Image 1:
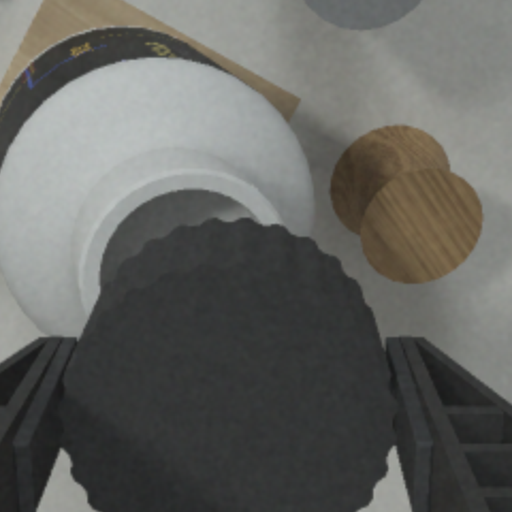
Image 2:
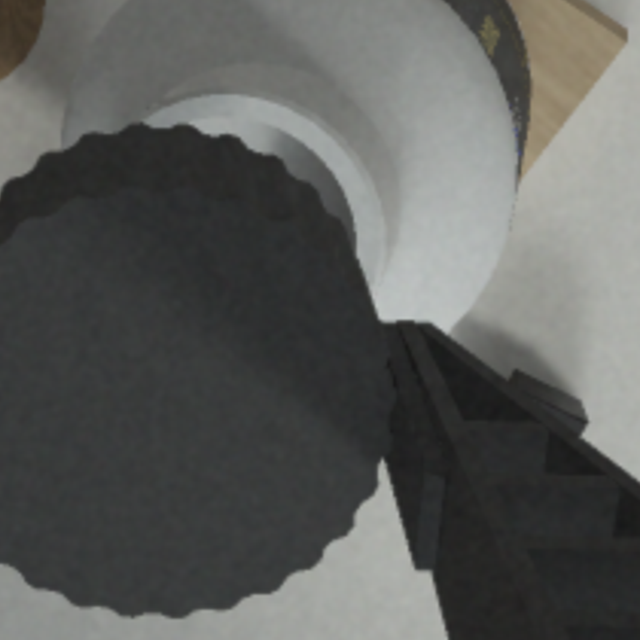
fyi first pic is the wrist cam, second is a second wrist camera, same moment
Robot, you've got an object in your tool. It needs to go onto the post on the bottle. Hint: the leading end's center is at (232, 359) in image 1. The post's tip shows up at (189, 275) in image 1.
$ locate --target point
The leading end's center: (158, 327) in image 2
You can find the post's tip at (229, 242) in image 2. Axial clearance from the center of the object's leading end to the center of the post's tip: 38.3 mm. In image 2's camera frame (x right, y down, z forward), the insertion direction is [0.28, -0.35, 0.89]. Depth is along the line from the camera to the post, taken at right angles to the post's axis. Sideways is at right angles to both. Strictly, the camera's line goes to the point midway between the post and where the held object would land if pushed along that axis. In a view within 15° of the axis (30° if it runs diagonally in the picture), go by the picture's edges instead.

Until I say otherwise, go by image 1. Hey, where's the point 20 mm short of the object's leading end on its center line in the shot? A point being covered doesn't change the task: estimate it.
(228, 413)
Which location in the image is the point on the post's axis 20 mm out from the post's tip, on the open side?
(209, 312)
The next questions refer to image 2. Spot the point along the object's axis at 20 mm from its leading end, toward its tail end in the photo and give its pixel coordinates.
(155, 400)
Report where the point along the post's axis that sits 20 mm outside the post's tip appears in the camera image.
(195, 287)
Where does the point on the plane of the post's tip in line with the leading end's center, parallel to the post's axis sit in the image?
(229, 233)
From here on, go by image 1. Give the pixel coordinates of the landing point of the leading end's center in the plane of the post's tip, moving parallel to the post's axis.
(189, 281)
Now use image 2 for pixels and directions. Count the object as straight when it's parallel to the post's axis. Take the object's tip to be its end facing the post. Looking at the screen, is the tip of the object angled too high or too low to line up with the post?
Too high
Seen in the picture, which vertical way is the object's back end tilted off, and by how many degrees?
Down, 2°
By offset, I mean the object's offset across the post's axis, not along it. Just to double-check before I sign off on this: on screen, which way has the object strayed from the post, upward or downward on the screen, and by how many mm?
Upward, 1.2 mm
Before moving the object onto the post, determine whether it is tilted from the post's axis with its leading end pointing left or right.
left
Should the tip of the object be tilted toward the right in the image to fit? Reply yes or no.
yes
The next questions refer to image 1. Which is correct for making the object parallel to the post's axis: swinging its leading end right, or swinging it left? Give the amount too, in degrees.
left, 12°
